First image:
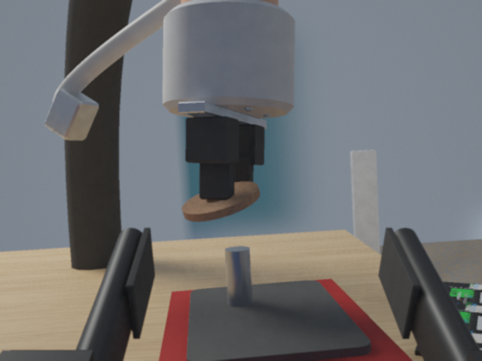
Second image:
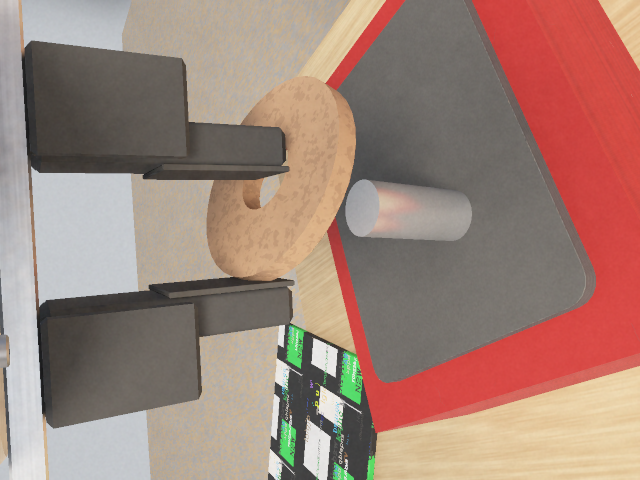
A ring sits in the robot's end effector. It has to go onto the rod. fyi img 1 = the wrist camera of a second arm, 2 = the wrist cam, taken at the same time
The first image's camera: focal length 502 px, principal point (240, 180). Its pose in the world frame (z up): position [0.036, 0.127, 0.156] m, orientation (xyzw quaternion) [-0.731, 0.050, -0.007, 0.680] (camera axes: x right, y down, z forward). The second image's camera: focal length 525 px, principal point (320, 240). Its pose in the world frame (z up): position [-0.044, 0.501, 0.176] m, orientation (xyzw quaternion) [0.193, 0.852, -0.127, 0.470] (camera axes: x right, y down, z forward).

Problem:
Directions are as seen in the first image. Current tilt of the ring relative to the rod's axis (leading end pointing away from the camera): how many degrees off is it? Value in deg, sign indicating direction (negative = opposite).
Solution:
11

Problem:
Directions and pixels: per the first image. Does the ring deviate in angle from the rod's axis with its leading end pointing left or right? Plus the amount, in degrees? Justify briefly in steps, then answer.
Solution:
Leading end at (222, 204)
10 mm back along its center line: (217, 189)
If it were straight, that would be at (221, 188)
The difference has a component of 3.7 px left
At about 1.62 px/mm, that's 3.7 / 1.62 = 2.3 mm
Its rear end leans asin(2.3 / 10) = 13° that way, so its leading end points right
So: right, 13°

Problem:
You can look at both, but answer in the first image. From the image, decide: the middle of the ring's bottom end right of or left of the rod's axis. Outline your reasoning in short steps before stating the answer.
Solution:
Leading end at (222, 204), rod at (237, 248)
Gap along the axis ≈ 28.6 mm
Pushed straight on, it lands at (225, 249)
Its miss has a component of 12.3 px left
Scale that way ≈ 1.59 px/mm
Offset = 12.3 / 1.59 = 7.7 mm
So: left

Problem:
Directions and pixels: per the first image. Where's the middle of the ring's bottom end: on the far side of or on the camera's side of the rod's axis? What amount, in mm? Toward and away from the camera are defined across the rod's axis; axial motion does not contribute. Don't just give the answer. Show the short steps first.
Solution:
The first image: leading end at (222, 204), rod at (237, 248)
The second image: leading end at (281, 182), rod at (361, 208)
Let g be the gap along the axis, d the offset away from the first image's camera, and s the offset to the right in the first image
s ≈ -7.7 mm
In the first image it looks 27.8 mm out along the axis: 0.98 g + 0.21 d = 27.8
In the second image it looks -4.5 mm across the axis (down is positive): 0.87 d + 0.49 s = -4.5
Solving: g = 28.5 mm, d = -0.8 mm
So: camera's side, 0.8 mm

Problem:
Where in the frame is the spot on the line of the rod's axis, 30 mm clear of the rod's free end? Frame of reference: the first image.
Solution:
(234, 201)

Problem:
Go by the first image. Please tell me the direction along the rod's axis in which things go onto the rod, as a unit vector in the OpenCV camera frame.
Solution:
[0.06, 1.00, 0.08]

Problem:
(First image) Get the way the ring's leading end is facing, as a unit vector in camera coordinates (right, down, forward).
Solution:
[0.28, 0.92, 0.27]

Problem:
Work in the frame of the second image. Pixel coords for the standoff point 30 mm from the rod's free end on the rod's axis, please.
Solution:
(263, 200)

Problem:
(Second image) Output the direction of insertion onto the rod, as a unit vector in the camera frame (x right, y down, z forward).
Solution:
[0.85, 0.03, 0.53]

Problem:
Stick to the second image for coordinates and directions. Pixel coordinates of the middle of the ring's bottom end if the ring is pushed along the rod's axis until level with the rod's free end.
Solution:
(376, 192)

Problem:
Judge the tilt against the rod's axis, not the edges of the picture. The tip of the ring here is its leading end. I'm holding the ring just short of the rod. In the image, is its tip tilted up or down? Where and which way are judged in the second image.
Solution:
Down

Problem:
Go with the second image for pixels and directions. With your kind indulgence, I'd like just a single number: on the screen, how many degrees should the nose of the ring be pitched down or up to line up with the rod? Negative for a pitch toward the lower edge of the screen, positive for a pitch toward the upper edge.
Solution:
+16°

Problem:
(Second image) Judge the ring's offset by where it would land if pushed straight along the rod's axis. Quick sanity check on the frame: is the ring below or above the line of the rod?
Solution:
Above

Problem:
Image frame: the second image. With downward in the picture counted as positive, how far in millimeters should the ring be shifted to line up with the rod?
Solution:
+4.6 mm
